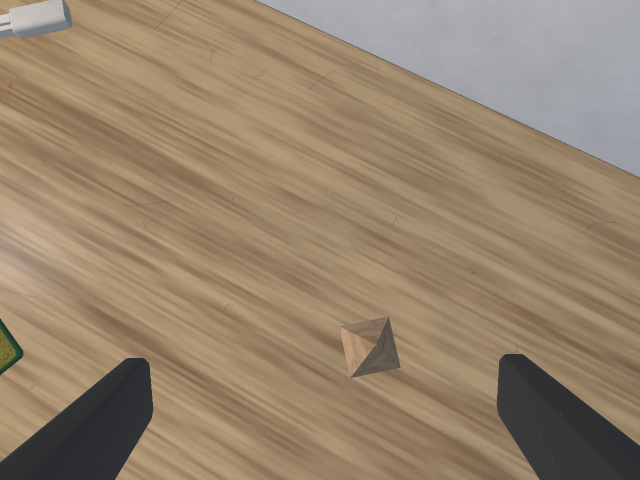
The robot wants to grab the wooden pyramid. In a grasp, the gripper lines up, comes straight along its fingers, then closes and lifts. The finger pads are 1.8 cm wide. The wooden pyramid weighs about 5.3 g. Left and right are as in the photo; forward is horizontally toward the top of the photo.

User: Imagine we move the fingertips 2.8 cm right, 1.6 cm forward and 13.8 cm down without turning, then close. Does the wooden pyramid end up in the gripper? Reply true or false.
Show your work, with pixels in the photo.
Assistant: Open fingertips: (292, 343) and (459, 341)
Their height above the table: 0.7 cm
Way in: clear.
The fingers overlap it by 2.4 cm from their tips.
Width at the pads: 2.4 cm
Once gripped, the pads press on it about 25° from head-on.
Weight: about 5.3 g
Center of mass: (371, 346)
The pads can hold that.
Answer: true
